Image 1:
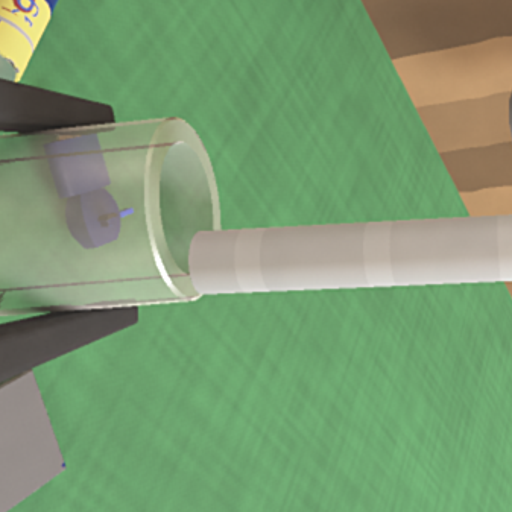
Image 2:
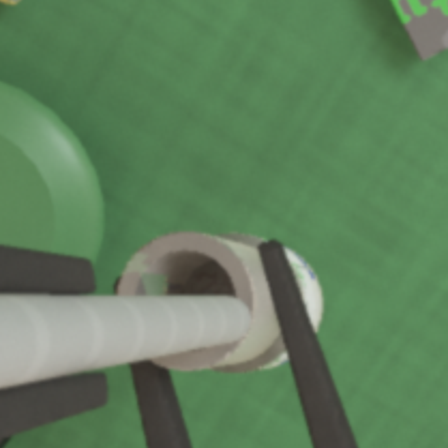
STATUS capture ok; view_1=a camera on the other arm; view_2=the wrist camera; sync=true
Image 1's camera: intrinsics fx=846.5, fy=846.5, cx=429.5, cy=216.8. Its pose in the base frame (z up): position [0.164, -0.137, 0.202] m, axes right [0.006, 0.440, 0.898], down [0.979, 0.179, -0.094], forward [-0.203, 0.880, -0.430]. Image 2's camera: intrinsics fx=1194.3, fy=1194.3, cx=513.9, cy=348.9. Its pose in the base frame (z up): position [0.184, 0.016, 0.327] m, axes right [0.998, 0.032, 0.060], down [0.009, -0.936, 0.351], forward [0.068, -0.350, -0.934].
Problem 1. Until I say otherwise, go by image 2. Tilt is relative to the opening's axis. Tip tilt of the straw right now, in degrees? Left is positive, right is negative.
+2°
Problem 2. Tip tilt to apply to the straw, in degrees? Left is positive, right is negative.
-2°
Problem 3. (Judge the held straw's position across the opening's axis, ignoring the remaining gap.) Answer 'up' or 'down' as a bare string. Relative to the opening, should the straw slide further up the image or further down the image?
up
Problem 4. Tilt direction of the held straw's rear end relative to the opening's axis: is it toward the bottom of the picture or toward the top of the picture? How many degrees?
1° down
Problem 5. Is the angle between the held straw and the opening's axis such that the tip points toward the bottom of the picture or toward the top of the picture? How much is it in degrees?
1° up
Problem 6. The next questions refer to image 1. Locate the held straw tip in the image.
(201, 262)
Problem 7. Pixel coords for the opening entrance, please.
(188, 208)
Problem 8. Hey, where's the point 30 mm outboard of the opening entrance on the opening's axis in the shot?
(409, 188)
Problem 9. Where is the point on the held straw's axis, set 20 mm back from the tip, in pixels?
(354, 255)
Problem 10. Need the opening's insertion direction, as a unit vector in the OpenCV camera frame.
[-0.99, 0.09, 0.11]
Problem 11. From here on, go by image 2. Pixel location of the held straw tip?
(227, 319)
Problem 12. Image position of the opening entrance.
(185, 301)
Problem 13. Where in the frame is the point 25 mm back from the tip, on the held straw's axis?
(195, 322)
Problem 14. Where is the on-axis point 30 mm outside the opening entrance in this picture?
(133, 298)
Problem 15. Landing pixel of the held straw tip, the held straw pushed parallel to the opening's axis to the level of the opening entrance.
(231, 319)
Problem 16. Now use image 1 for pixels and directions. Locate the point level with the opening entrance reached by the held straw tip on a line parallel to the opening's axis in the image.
(178, 264)
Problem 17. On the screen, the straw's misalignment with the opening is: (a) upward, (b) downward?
(b) downward
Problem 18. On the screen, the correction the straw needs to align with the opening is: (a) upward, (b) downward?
(a) upward
